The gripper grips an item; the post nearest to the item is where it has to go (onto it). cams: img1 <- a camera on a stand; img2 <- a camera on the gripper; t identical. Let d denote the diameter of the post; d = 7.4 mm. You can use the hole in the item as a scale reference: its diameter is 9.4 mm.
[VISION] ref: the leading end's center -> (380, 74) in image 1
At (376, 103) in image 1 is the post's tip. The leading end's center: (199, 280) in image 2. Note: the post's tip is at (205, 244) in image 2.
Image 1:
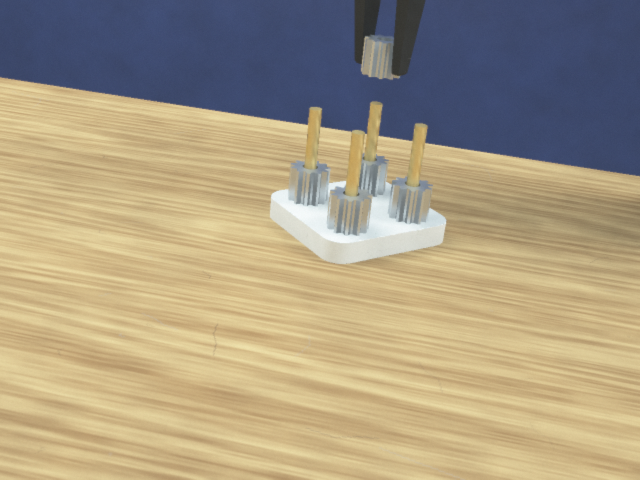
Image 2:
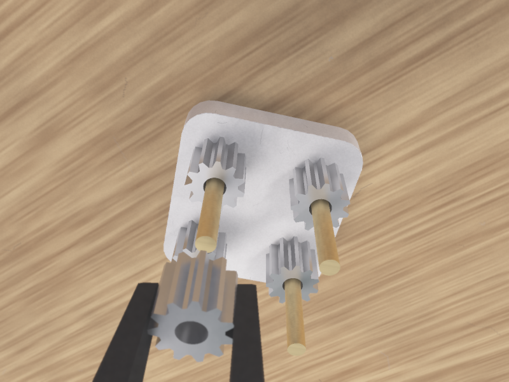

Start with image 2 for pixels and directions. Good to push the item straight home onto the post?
Yes. It's lined up and straight, so push it straight on.
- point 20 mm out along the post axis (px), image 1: (380, 71)
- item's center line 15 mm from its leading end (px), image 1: (383, 49)
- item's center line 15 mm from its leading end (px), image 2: (194, 316)
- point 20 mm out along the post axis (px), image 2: (199, 285)
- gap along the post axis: 18.3 mm
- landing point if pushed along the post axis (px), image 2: (205, 243)
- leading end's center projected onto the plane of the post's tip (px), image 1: (377, 103)
